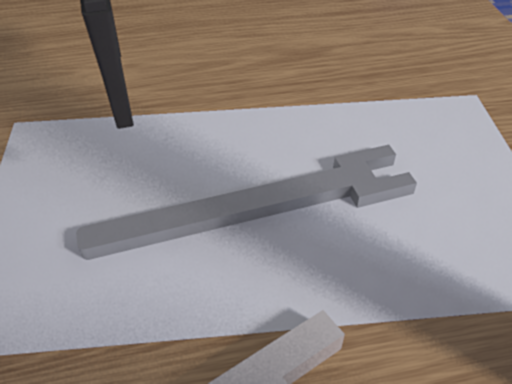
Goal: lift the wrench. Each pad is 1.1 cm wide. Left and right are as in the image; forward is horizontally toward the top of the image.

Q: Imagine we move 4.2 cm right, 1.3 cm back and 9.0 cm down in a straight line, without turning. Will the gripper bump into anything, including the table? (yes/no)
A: no
